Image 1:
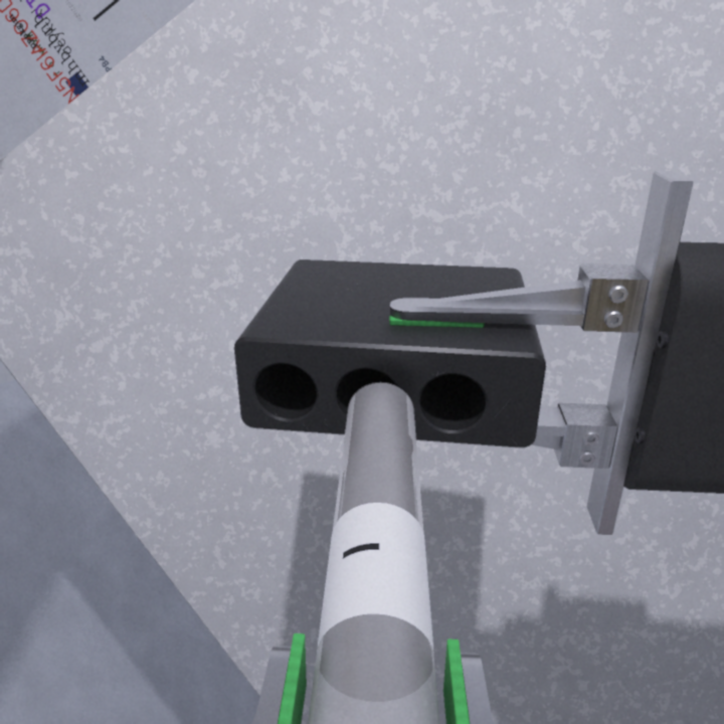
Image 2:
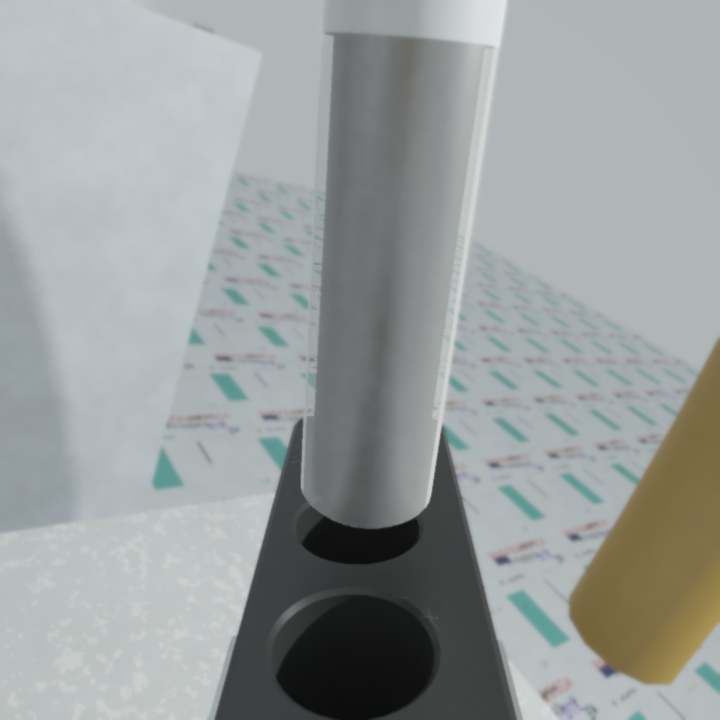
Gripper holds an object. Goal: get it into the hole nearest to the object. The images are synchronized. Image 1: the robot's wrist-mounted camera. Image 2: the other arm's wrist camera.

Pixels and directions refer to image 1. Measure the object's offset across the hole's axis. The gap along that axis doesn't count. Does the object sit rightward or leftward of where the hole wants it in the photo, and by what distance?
Rightward, 4.8 mm

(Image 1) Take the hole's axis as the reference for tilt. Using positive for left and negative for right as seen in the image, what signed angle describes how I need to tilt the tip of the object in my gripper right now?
-4.6°

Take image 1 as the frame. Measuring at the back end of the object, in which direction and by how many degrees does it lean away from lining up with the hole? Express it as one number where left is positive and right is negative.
-4.6°

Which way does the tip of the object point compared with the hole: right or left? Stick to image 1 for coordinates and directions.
Left

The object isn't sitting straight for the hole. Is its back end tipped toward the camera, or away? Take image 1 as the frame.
Toward

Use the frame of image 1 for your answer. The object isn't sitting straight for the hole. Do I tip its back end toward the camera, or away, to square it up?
Away

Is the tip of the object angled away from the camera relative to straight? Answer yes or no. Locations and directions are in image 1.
yes

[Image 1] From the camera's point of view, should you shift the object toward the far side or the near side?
The far side
